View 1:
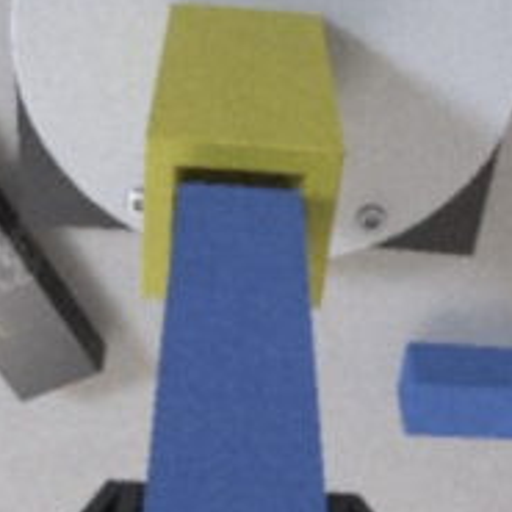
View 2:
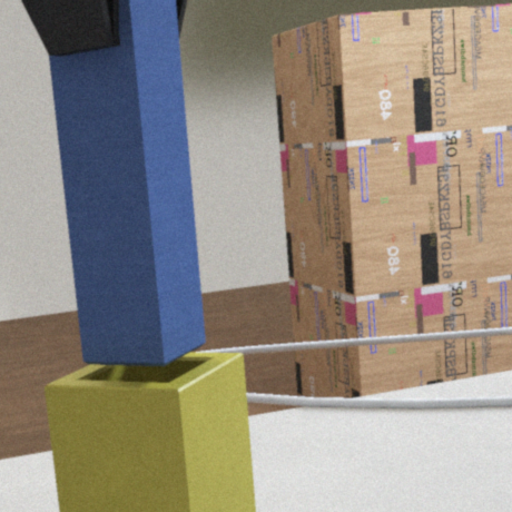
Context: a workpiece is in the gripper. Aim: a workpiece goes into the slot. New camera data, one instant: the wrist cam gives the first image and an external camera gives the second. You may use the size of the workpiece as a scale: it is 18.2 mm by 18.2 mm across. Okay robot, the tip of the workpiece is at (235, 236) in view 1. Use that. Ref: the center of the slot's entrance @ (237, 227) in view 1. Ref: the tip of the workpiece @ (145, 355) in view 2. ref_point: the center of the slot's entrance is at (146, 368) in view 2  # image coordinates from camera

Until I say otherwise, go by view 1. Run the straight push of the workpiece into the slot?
Yes. It's lined up and straight, so guide it straight in.
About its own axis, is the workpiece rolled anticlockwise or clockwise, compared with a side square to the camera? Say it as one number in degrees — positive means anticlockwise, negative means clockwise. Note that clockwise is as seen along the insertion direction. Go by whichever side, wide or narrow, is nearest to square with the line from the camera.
-3
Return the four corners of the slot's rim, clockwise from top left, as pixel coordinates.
(178, 168), (306, 177), (292, 282), (172, 274)
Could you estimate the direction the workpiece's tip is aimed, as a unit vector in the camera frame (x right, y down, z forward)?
[0.00, -0.68, 0.73]
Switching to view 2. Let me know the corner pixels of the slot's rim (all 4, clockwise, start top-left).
(80, 379), (128, 356), (210, 357), (166, 381)
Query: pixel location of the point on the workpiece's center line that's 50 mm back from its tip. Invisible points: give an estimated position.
(120, 101)
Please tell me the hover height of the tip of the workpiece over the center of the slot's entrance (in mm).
3 mm
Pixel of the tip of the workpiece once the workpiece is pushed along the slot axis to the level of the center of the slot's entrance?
(147, 367)
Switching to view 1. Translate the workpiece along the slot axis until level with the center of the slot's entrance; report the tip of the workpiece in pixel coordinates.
(235, 227)
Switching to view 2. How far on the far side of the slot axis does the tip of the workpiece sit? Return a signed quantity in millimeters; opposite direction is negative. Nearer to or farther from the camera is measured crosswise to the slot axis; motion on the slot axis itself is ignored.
0
